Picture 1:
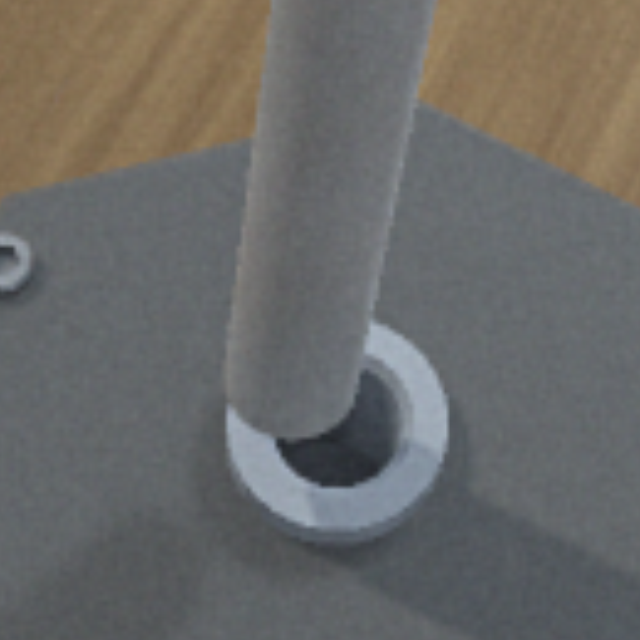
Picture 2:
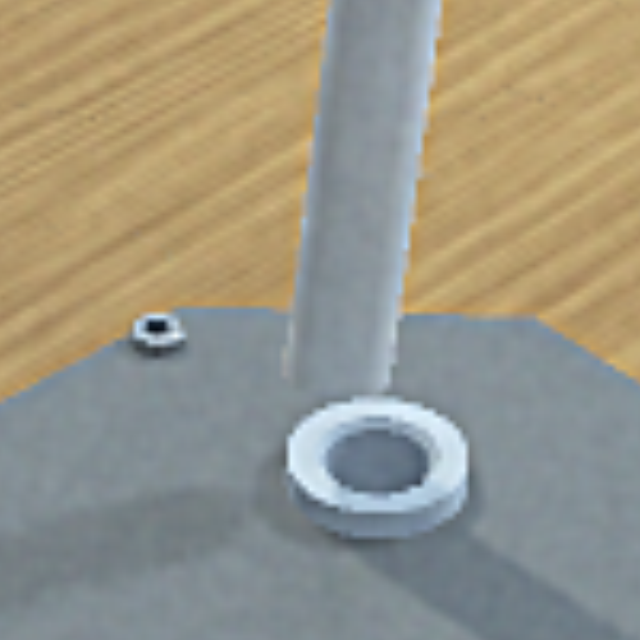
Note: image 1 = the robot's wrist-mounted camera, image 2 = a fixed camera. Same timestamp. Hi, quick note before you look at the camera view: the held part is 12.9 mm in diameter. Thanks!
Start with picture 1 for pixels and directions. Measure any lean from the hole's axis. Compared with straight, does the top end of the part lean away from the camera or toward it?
away

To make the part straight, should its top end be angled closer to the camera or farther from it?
It should be angled closer to the camera.

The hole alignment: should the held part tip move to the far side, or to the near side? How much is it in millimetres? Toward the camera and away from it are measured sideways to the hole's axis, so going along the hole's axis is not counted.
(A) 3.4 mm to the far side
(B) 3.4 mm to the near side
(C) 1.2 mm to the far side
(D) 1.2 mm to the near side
C

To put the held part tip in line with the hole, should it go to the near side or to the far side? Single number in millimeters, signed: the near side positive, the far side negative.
-1.2
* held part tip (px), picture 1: (290, 379)
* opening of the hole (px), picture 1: (338, 420)
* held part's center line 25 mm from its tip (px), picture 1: (316, 226)
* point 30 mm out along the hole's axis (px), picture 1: (357, 290)
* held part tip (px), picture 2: (337, 374)
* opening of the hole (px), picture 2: (377, 455)
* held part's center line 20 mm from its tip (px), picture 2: (355, 229)
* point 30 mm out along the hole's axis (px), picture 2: (383, 256)
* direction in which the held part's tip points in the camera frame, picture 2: [-0.11, 0.86, 0.50]
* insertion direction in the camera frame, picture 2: [-0.01, 0.79, 0.61]
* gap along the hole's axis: 11.7 mm
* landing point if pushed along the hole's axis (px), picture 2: (335, 449)
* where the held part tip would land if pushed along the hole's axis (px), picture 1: (286, 426)
